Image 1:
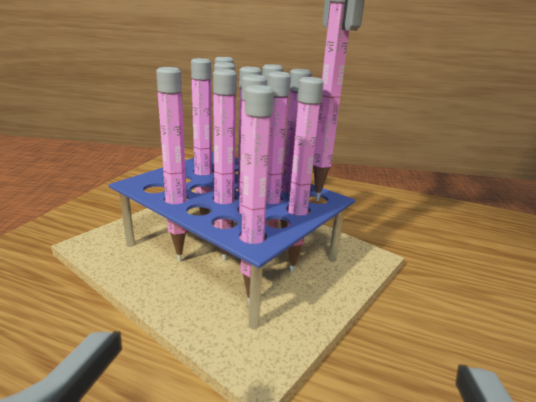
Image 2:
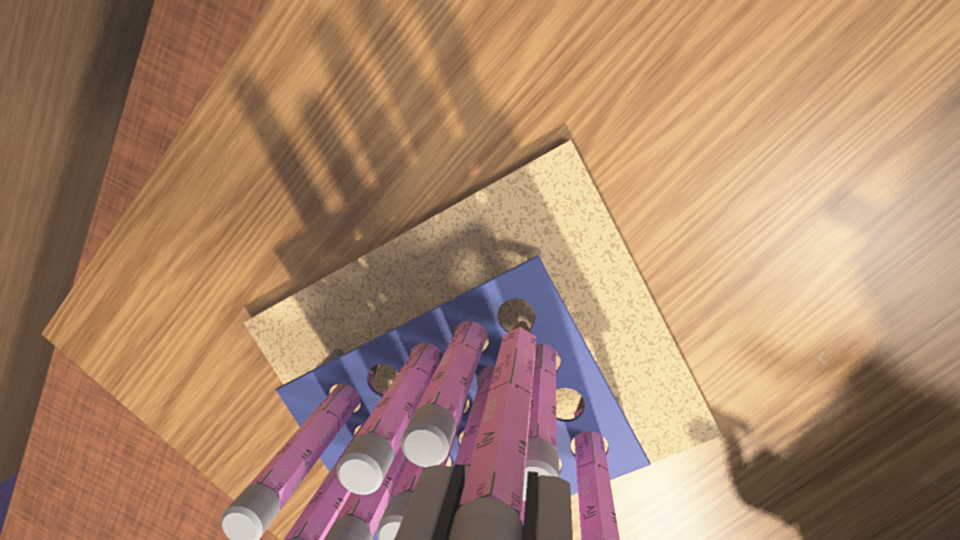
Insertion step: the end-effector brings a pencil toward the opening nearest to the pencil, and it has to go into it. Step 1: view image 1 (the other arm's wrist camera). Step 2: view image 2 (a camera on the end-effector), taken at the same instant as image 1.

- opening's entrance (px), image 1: [316, 198]
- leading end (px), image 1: [317, 200]
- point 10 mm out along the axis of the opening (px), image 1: [318, 181]
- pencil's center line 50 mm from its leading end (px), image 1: [328, 106]
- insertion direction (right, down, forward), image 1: [-0.05, 0.89, 0.45]
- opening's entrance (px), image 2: [516, 316]
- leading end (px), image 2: [523, 320]
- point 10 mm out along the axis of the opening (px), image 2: [513, 327]
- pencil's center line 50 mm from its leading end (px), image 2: [511, 391]
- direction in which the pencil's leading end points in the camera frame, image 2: [0.14, -0.24, 0.96]
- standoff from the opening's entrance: 0 mm
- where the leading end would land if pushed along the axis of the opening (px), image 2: [523, 320]
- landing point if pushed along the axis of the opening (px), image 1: [317, 200]

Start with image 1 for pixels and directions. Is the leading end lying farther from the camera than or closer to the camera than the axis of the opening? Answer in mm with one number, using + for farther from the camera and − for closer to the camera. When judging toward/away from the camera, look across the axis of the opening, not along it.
-3

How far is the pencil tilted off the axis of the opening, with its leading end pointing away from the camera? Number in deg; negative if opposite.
0

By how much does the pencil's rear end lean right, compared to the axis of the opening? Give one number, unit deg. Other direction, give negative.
0

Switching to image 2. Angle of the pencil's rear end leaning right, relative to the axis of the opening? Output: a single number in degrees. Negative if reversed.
0
